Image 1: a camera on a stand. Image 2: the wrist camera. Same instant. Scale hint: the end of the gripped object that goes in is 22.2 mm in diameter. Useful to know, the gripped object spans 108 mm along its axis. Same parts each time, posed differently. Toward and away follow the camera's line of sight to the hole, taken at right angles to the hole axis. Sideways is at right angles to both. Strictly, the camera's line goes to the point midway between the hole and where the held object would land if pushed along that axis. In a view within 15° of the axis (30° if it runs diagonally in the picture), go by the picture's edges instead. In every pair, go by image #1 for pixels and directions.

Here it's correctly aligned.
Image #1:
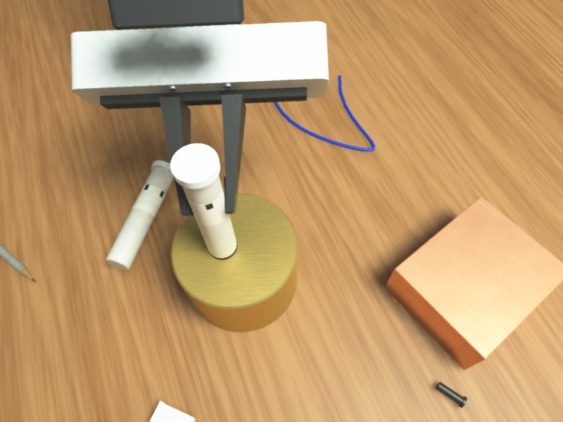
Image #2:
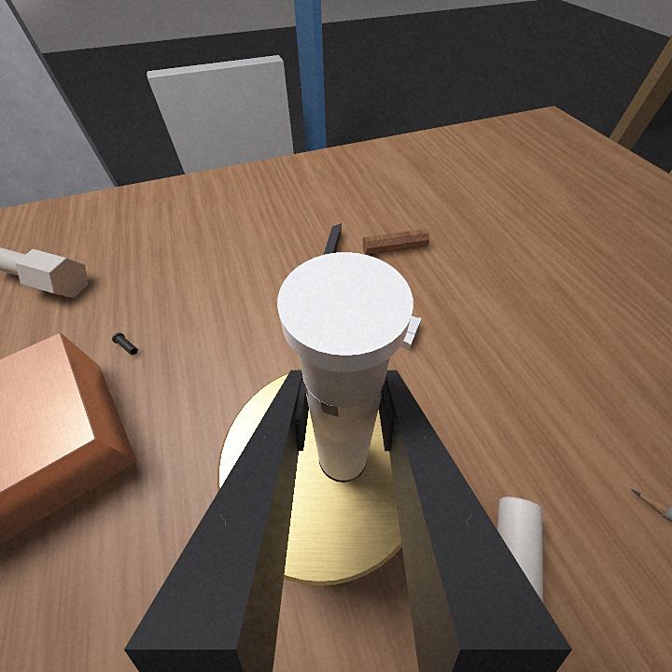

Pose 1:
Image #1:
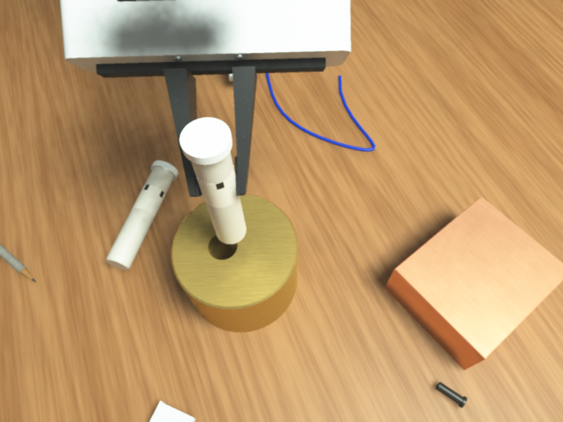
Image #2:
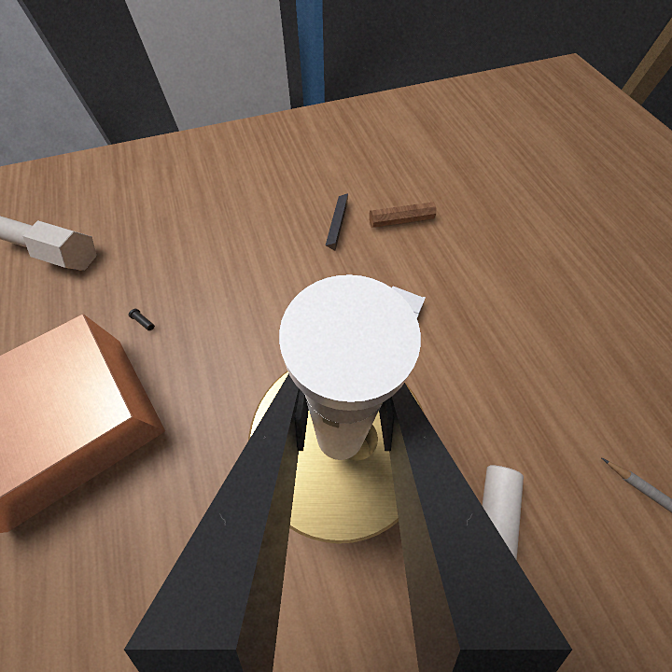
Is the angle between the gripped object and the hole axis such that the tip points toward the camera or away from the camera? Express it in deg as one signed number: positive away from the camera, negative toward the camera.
0
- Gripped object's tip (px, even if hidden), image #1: (231, 231)
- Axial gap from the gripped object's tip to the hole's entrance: 0.0204 m

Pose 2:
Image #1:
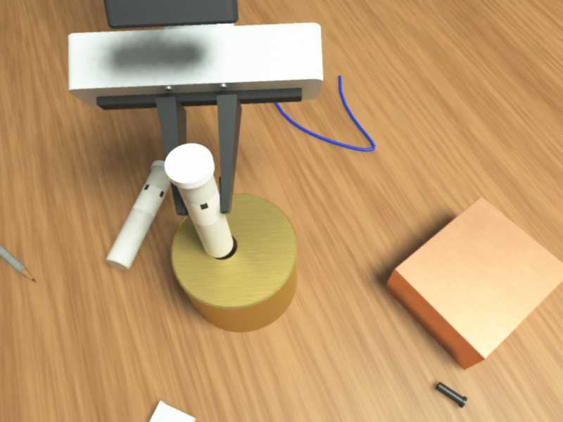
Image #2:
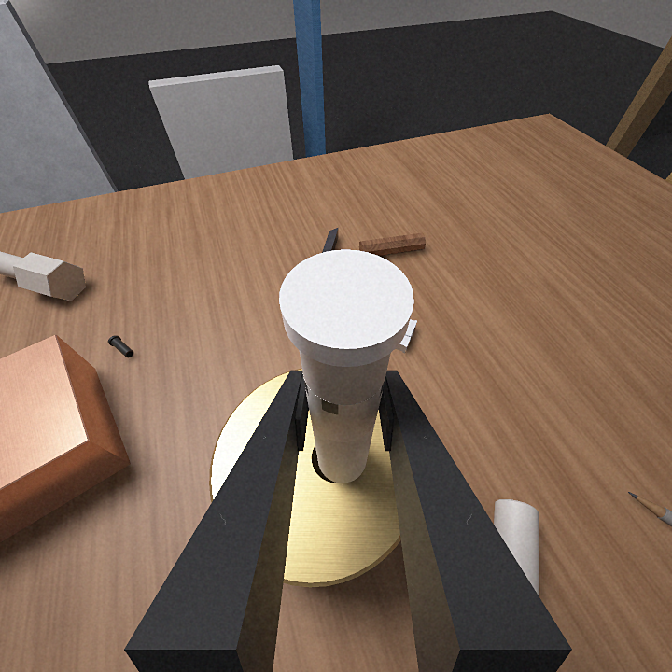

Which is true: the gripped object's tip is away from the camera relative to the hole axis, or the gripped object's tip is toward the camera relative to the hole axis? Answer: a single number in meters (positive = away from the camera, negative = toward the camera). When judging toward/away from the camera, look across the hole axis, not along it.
+0.0018

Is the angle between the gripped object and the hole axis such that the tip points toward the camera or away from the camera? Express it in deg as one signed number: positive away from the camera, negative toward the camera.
0
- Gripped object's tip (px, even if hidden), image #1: (218, 244)
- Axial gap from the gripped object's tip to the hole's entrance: 0.0011 m

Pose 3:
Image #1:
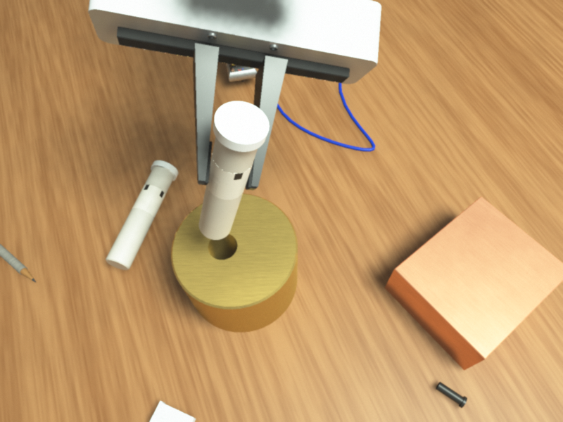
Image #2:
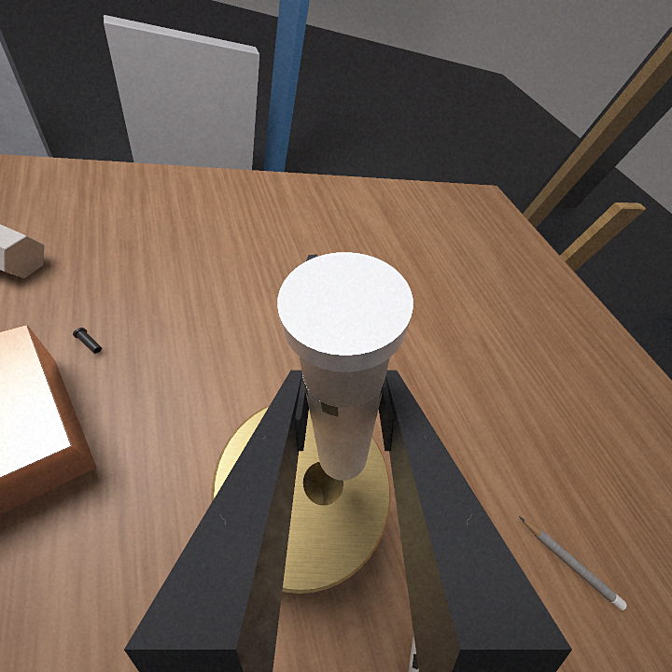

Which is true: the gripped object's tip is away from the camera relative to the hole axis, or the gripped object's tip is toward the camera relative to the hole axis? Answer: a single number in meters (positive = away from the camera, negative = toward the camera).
-0.0034
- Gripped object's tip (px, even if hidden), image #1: (215, 225)
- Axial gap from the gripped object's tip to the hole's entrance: 0.0407 m

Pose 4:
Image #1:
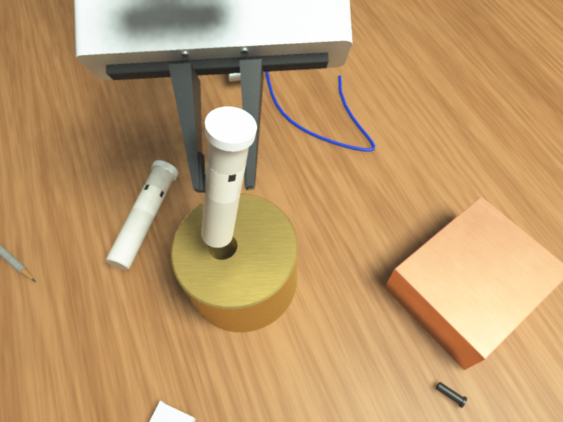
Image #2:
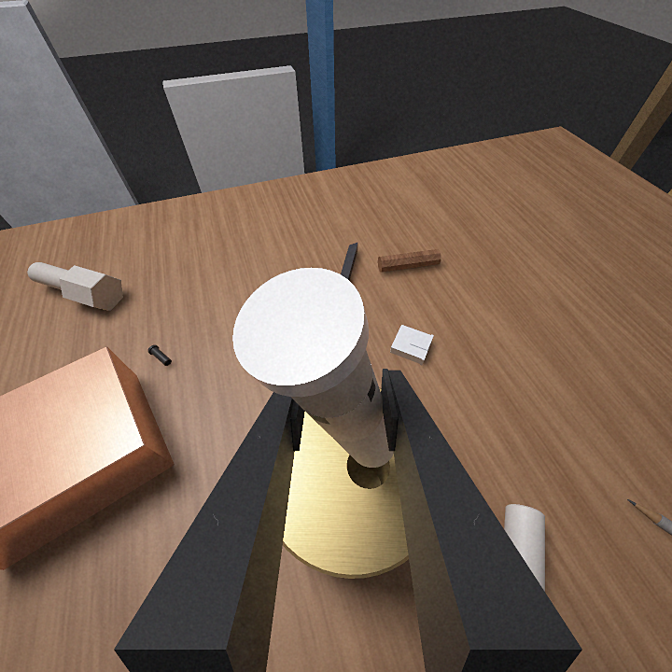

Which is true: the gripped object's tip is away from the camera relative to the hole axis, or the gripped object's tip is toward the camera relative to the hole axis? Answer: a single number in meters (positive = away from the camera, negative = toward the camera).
-0.0031

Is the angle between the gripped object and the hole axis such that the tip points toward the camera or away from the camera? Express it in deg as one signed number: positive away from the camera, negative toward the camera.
-2
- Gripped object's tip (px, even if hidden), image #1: (217, 234)
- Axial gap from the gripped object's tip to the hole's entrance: 0.0267 m
